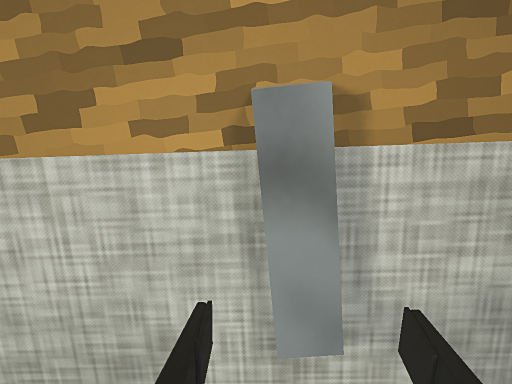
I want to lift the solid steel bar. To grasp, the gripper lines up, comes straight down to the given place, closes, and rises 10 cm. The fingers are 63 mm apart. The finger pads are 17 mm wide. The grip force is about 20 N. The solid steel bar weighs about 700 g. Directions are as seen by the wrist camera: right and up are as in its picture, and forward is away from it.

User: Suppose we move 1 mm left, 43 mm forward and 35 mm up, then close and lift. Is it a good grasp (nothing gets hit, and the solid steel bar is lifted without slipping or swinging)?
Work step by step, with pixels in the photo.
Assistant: Open fingertips: (221, 212) and (363, 216)
Their height above the table: 11 mm
Way in: clear.
The fingers overlap it by 13 mm from their tips.
Width at the pads: 31 mm
Once gripped, the pads press on it about 5° from head-on.
Weight: about 700 g
Center of mass: (299, 224), 4 mm horizontally from the middle of where it's gripped
The pads can hold that.
Answer: Yes

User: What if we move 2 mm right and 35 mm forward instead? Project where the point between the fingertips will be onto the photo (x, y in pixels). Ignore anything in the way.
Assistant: (300, 297)

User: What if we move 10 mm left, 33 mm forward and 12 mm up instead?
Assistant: (273, 269)

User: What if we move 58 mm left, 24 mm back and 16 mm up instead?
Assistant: (105, 295)

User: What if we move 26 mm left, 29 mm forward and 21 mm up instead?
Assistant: (232, 250)
